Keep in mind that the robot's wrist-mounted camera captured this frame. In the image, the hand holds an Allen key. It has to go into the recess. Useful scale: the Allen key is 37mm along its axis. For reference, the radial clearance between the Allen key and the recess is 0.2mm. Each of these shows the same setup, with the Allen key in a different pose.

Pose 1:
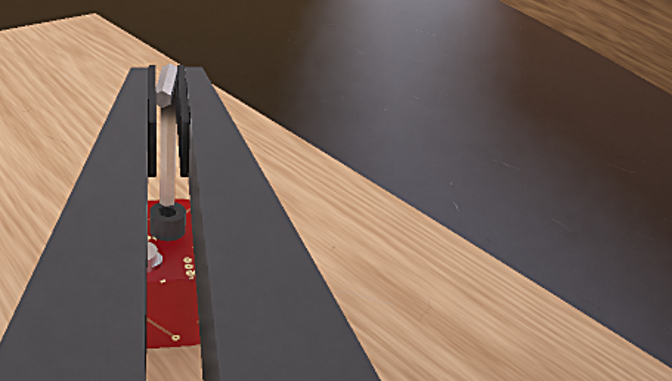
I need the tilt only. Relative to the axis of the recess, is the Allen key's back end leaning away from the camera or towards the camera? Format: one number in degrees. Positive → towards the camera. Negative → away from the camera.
1

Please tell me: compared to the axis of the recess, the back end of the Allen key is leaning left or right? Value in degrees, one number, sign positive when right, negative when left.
0
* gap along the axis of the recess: 1.6 mm

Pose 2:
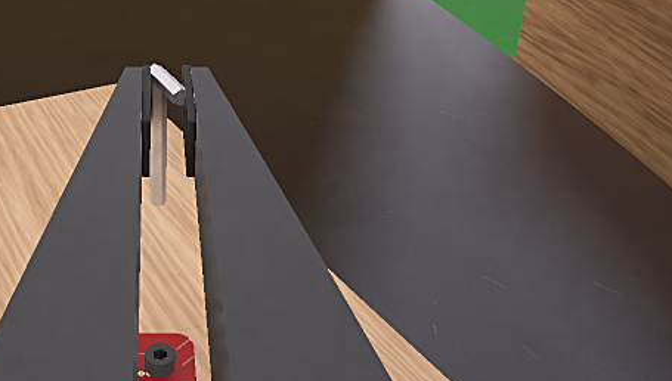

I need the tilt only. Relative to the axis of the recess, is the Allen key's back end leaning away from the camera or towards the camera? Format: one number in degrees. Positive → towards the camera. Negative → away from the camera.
0

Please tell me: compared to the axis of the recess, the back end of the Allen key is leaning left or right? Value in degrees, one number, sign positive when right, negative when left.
0
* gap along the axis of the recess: 52.4 mm

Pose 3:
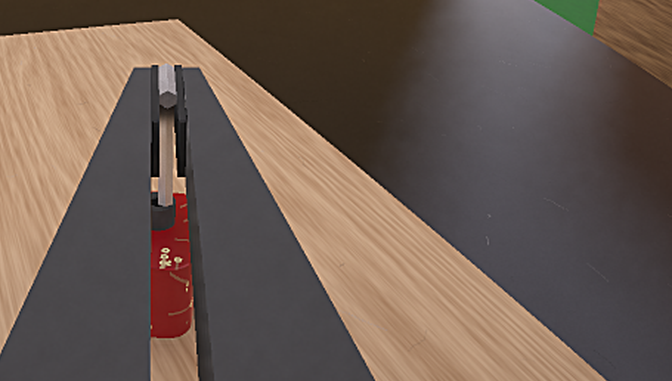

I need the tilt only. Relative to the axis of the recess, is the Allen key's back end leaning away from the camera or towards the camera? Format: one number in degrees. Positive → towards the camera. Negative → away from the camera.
3

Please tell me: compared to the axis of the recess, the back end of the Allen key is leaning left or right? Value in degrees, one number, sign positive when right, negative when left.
0
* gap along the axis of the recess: 0.2 mm

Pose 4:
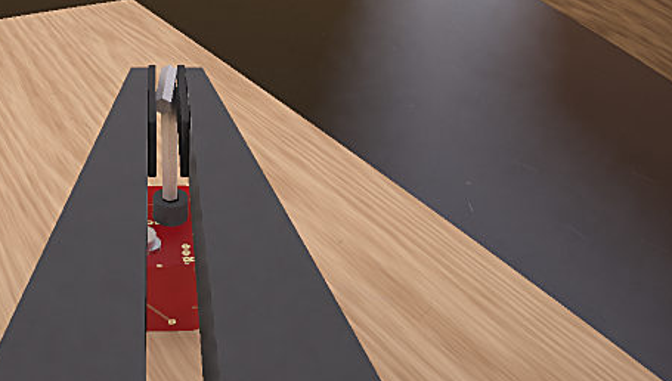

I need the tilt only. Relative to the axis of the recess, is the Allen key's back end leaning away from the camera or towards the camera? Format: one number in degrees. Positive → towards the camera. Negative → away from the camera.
5

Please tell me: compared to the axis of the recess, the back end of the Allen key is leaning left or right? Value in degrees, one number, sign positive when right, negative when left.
-1
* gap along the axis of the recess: 0.3 mm

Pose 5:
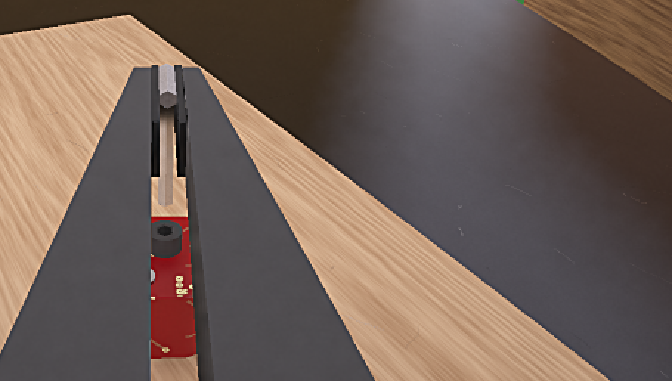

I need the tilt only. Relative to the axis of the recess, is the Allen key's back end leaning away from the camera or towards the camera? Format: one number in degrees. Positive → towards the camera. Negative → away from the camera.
0

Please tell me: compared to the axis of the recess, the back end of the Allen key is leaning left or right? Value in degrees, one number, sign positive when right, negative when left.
0
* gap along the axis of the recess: 10.3 mm
